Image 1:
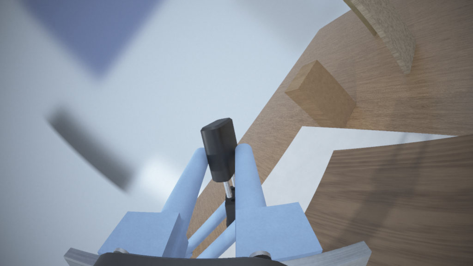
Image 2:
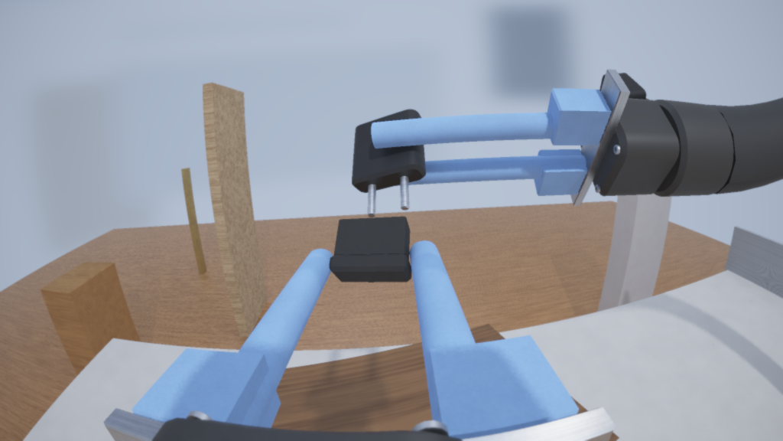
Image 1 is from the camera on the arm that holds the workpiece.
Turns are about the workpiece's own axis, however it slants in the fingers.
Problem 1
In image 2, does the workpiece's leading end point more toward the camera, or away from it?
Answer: Toward
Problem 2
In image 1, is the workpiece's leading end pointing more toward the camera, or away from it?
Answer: Away
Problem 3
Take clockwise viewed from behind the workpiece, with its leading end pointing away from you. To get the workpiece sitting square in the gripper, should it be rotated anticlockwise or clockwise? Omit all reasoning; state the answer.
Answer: Anticlockwise
